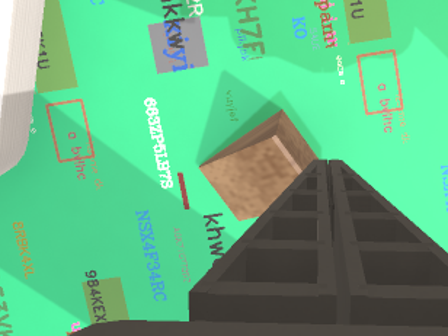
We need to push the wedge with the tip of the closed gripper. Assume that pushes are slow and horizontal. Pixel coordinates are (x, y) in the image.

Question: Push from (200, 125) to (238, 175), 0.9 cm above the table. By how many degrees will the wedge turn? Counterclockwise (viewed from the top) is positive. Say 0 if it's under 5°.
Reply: 36
